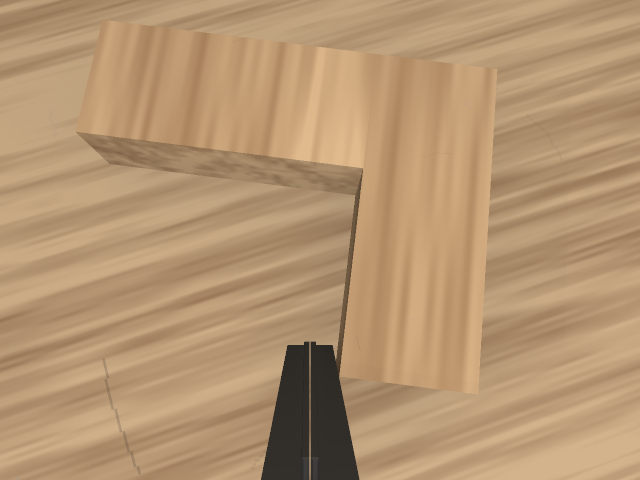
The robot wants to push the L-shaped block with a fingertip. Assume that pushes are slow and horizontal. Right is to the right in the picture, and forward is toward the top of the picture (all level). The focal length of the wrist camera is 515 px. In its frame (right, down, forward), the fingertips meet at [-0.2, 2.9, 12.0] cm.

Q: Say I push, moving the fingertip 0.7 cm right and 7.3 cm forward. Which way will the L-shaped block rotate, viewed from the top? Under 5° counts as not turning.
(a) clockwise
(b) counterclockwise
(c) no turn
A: c
